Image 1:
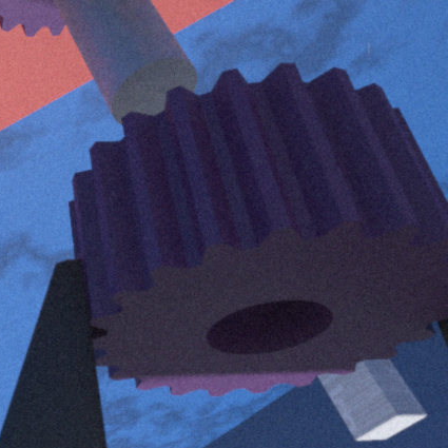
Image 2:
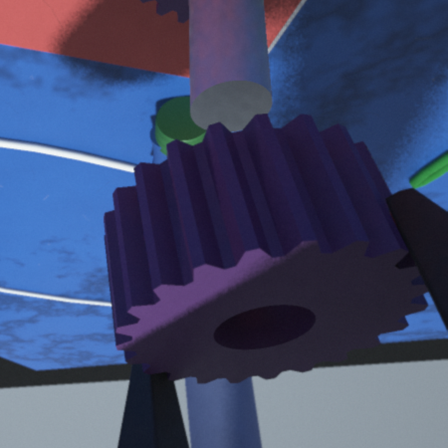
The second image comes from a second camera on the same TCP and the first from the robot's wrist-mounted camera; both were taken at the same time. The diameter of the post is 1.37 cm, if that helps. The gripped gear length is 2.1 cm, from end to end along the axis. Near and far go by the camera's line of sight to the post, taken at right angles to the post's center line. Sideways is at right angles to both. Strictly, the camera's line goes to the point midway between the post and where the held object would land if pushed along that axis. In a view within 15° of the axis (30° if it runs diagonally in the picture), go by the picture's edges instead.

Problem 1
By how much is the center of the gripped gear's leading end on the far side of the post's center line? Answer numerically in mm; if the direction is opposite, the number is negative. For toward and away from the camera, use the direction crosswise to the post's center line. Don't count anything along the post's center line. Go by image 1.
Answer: -0.1
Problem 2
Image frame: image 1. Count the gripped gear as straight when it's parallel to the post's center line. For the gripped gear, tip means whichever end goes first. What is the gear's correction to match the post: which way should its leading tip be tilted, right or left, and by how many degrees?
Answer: Left, 11.6 degrees
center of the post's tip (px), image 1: [154, 94]
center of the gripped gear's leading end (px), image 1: [227, 188]
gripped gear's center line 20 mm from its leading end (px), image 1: [266, 322]
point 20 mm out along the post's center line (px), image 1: [212, 194]
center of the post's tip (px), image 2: [230, 108]
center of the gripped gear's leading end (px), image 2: [231, 216]
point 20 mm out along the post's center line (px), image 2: [235, 207]
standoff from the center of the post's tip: 20.4 mm
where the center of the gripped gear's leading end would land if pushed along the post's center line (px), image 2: [226, 116]
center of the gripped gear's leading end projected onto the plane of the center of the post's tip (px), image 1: [166, 86]
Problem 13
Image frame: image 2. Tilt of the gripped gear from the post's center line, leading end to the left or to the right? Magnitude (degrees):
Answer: left, 10.2 degrees
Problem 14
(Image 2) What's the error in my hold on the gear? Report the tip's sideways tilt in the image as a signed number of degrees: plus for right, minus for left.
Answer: -10.2°
